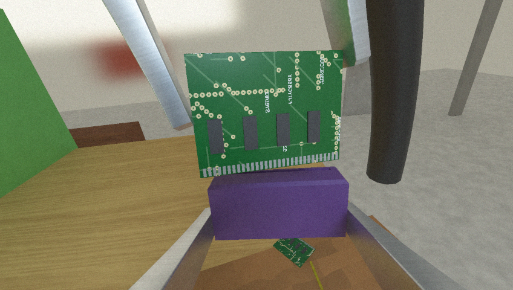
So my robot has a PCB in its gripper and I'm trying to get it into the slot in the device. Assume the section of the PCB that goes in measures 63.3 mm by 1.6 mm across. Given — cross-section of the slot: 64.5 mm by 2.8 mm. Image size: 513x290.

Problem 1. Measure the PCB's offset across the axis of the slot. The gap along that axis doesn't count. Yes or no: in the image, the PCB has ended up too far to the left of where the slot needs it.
Yes

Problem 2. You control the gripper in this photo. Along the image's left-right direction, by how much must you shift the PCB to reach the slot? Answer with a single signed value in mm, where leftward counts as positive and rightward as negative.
-3 mm

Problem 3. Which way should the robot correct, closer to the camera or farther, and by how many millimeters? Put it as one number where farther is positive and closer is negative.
+38 mm

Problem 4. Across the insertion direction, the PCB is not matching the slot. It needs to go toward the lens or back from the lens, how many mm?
Back from the lens, 38 mm.

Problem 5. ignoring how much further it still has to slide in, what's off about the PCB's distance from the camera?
it's too close

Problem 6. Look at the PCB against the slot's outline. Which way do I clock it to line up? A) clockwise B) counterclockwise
A

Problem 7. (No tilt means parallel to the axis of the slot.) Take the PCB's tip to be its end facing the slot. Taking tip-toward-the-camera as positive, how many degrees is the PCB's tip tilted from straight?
3 degrees

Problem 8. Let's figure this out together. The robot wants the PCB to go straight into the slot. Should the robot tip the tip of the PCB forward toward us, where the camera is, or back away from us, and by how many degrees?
Back away from us, 3 degrees.
